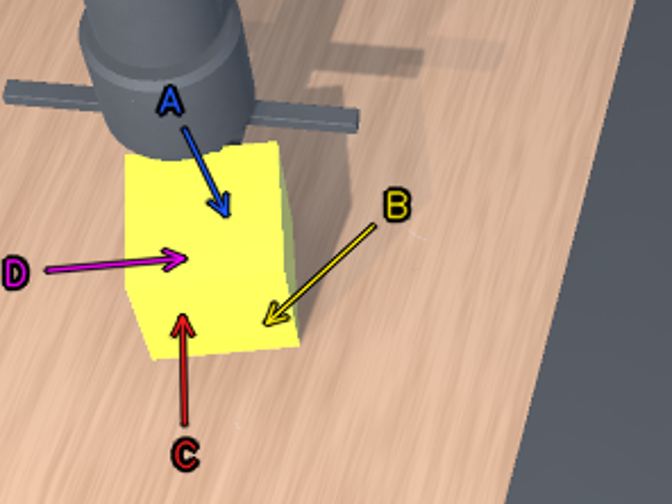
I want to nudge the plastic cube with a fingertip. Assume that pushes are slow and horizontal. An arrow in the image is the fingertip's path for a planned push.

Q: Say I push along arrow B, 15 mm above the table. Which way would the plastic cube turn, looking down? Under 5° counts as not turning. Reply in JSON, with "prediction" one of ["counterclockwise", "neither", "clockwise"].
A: {"prediction": "clockwise"}
